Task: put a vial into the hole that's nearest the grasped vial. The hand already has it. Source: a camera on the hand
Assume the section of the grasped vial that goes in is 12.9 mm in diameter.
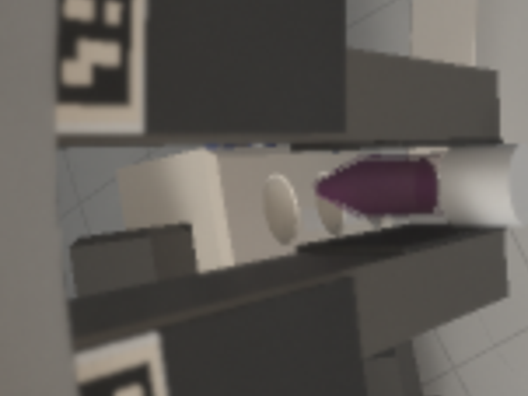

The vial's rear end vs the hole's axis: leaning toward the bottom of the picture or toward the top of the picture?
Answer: down
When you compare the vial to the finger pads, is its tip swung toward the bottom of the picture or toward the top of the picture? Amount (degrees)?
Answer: 0.0°
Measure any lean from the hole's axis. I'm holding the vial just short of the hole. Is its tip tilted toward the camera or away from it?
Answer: Away from the camera.
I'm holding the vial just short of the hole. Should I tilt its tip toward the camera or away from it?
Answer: Toward the camera.
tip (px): [317, 188]
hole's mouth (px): [281, 209]
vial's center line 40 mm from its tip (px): [484, 185]
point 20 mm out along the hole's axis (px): [359, 194]
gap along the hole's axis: 11 mm
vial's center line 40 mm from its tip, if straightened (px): [488, 154]
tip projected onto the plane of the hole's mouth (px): [274, 196]
